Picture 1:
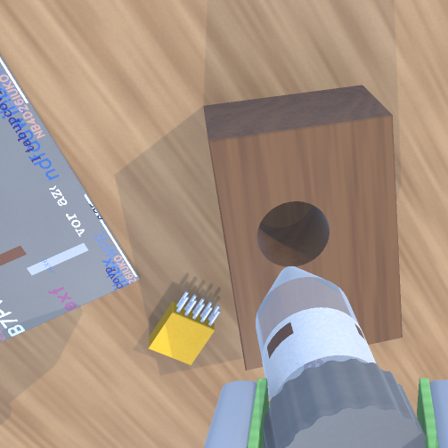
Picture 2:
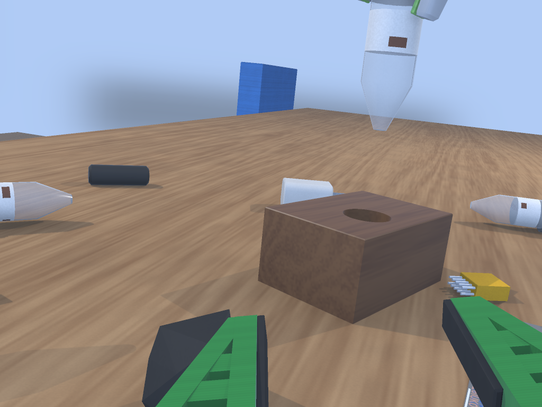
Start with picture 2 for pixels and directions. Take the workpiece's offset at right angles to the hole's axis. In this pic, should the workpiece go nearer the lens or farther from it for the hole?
Farther
